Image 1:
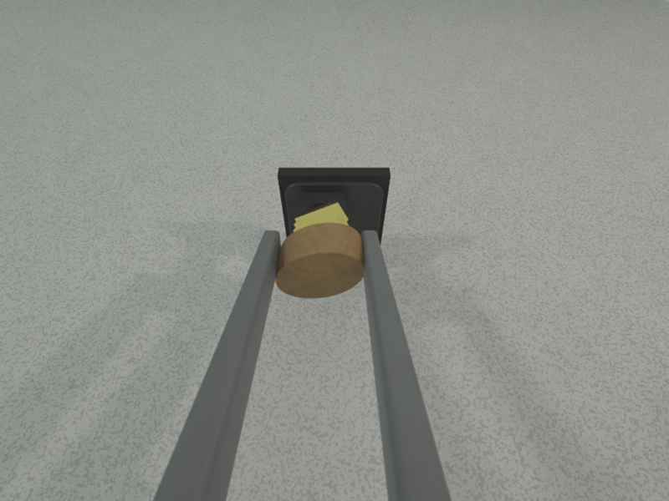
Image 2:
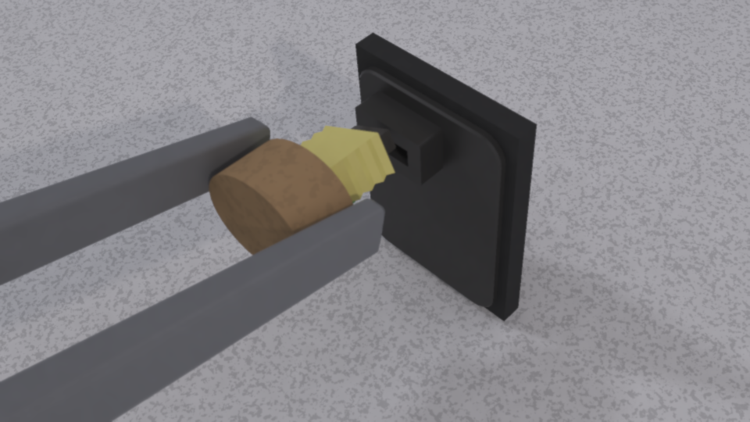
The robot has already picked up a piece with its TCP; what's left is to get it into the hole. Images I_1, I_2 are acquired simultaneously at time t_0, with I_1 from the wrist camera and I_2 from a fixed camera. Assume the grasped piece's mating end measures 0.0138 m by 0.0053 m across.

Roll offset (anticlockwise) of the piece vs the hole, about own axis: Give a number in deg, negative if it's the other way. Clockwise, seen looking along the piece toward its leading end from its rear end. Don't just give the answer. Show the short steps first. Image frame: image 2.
Across its leading end, its midline runs from [372, 127] to [379, 144]
Matched to the hole, that would run from [375, 128] to [376, 142]
So it's rolled about 26° anticlockwise
=> +26

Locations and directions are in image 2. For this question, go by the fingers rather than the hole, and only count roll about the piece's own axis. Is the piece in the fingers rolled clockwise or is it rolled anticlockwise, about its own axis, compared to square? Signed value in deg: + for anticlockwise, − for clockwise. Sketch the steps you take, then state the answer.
Across its leading end, its midline runs from [372, 127] to [379, 144]
Square in the fingers, that would run from [375, 128] to [376, 142]
So it's rolled about 26° anticlockwise
=> +26

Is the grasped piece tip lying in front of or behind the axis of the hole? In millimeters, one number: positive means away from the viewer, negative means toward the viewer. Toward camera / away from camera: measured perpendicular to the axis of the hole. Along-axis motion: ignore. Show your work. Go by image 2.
Image 2: leading end at [376, 135], hole at [388, 146]
Image 1: leading end at [321, 210], hole at [323, 214]
Let g be the gap along the axis, d the offset away from image 2's camera, and s the offset downward in image 2
s ≈ -4.0 mm
In image 2 it looks 0.8 mm out along the axis: 0.87 g + 0.49 d = 0.8
In image 1 it looks -0.7 mm across the axis (right is positive): -0.58 d + 0.82 s = -0.7
Solving: g = 3.4 mm, d = -4.4 mm
=> -4.4

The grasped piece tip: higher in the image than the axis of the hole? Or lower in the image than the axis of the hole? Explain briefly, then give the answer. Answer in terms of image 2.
Leading end at [376, 135], hole at [388, 146]
Gap along the axis ≈ 3.4 mm
Pushed straight in, it lands at [385, 128]
Its miss has a component of 15.4 px toward the top of the picture
Scale that way ≈ 3.89 px/mm
Offset = 15.4 / 3.89 = 4.0 mm
=> higher
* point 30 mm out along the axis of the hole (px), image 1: [321, 260]
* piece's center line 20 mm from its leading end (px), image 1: [320, 240]
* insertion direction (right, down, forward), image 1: [0.00, -0.75, 0.67]
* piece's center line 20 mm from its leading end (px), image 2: [318, 178]
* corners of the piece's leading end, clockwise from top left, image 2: [357, 125], [388, 129], [396, 146], [364, 141]
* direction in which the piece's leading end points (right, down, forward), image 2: [0.71, -0.56, 0.44]
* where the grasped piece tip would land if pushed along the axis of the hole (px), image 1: [321, 205]
